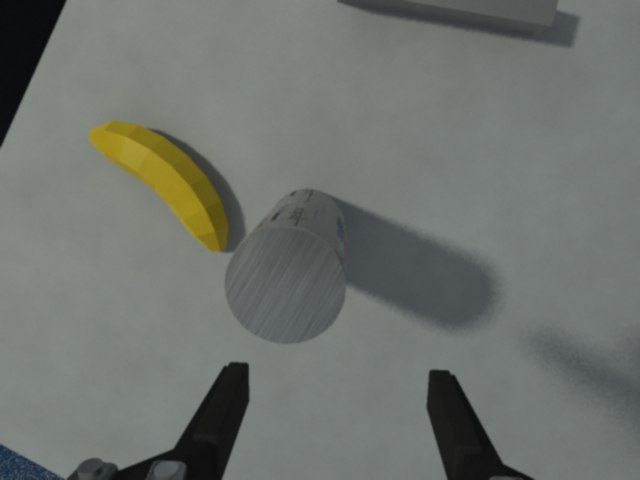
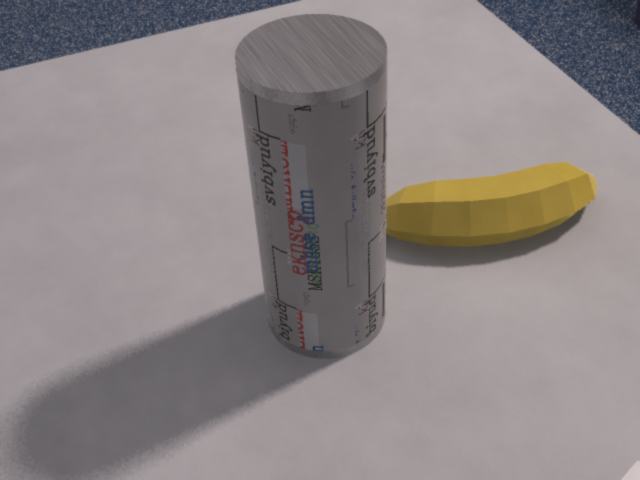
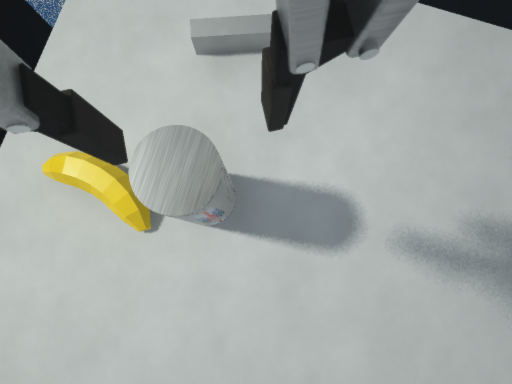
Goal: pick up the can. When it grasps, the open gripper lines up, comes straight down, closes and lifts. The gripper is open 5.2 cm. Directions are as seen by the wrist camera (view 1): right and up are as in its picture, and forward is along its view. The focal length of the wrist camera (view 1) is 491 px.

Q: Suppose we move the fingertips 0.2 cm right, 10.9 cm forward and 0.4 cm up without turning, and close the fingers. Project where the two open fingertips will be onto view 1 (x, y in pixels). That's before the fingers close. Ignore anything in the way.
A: (283, 313) and (384, 317)

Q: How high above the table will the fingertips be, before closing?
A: 9.9 cm

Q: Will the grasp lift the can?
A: No

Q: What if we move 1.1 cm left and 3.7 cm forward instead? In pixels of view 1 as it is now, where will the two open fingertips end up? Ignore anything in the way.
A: (234, 352) and (374, 357)
